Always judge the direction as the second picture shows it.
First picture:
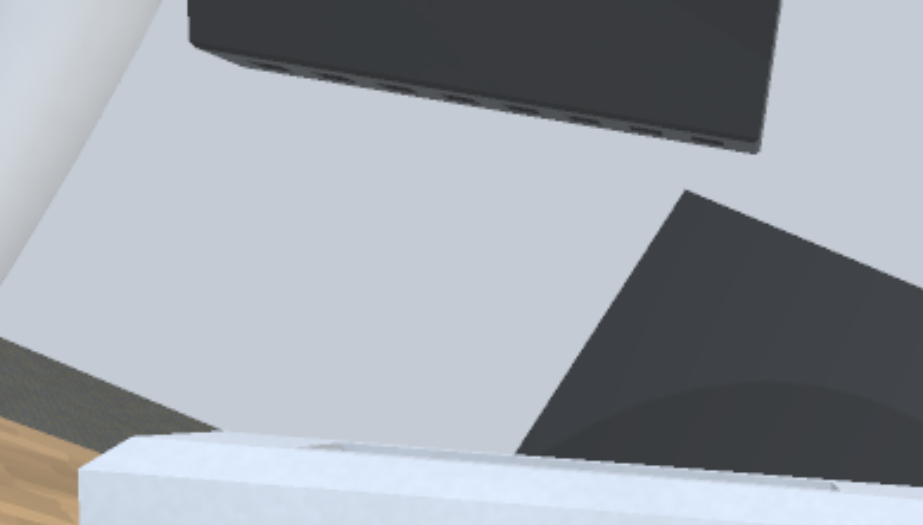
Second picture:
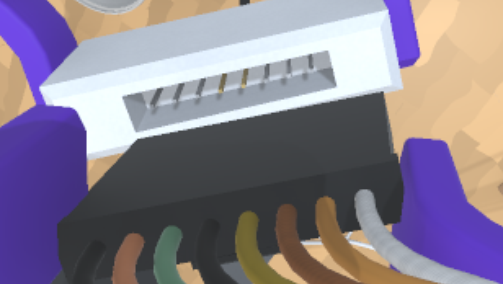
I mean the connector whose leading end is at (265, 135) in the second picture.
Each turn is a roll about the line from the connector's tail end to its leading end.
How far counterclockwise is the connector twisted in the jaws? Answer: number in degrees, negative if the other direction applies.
16.8
